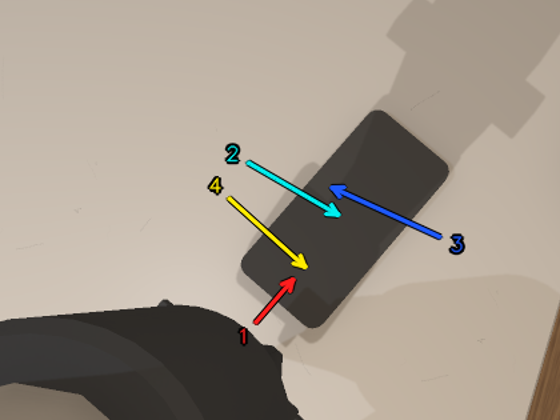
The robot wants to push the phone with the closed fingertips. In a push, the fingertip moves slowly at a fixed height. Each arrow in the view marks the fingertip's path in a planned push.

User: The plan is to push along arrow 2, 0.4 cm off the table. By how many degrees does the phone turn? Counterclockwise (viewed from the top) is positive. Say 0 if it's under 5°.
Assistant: 0

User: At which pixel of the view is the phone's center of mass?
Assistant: [346, 218]

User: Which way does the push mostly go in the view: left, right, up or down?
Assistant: right

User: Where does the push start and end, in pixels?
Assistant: From [248, 162] to [337, 214]
